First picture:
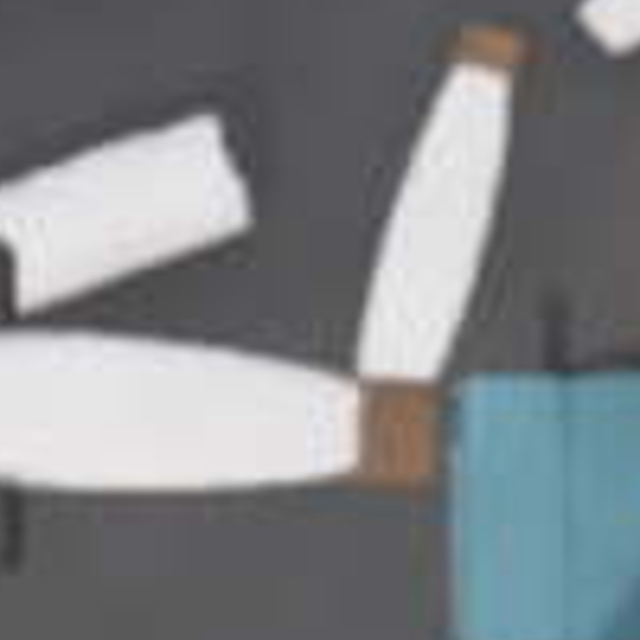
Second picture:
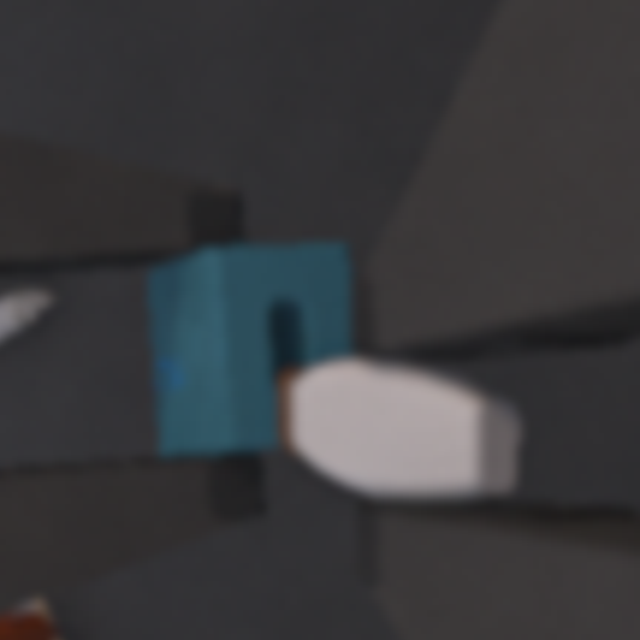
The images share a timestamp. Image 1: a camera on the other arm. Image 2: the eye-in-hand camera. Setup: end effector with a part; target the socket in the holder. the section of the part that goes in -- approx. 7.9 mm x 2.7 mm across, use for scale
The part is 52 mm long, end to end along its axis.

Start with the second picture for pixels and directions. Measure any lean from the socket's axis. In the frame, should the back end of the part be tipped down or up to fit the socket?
up
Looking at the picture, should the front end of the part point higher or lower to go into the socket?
lower
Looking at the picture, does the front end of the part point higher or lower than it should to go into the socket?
higher
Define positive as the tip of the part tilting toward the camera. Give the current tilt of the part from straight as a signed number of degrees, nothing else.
-4
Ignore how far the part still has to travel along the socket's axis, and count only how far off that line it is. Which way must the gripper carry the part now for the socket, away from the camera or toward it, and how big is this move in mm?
Away from the camera, 1.7 mm.
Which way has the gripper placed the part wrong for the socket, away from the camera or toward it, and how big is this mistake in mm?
Toward the camera, 1.7 mm.
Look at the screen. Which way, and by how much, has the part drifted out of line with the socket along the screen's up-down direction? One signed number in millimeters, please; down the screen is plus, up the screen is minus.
+6.1 mm
